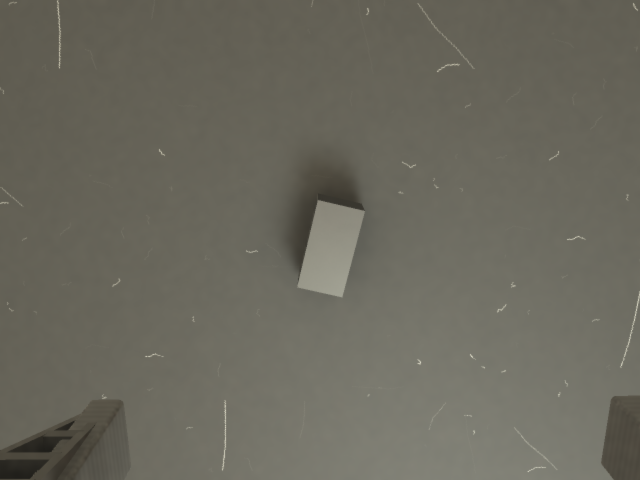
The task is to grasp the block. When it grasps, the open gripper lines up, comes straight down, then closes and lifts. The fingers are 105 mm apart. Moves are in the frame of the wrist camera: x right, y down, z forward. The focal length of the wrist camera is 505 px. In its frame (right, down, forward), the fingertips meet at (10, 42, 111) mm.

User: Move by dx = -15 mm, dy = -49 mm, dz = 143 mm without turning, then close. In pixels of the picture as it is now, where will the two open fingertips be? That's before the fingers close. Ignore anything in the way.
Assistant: (206, 226) and (414, 225)

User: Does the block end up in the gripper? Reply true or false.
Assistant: true

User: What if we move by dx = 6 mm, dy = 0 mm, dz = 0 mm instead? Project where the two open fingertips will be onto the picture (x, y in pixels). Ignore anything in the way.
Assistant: (157, 434) and (633, 430)

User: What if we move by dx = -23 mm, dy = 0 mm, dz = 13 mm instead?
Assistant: (56, 415) and (482, 412)

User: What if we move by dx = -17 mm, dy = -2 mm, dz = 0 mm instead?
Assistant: (48, 424) and (525, 421)

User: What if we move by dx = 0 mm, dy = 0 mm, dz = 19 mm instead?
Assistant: (155, 405) and (563, 402)

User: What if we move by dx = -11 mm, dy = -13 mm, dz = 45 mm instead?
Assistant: (148, 335) and (486, 332)

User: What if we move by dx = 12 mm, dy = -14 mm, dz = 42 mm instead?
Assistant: (220, 334) and (566, 331)

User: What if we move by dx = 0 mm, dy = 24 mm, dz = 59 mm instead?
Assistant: (194, 438) and (505, 435)

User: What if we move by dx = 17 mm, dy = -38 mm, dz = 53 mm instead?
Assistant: (241, 256) and (563, 253)
